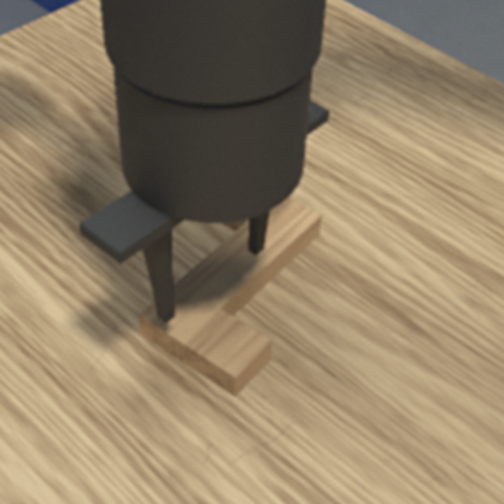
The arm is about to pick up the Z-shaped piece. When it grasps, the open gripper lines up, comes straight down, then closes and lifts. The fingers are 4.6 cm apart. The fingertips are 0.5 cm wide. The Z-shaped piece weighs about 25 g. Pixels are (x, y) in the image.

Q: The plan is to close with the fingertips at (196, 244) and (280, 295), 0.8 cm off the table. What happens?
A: It's held firmly, and lifts cleanly.
